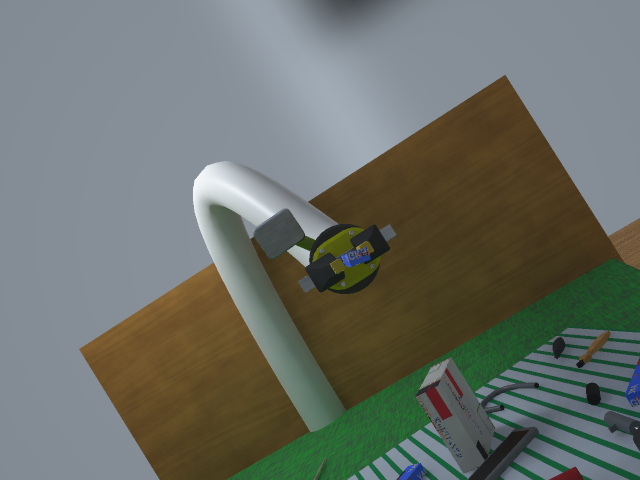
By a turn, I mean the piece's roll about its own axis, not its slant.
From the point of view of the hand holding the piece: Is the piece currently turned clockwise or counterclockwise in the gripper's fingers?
Counterclockwise
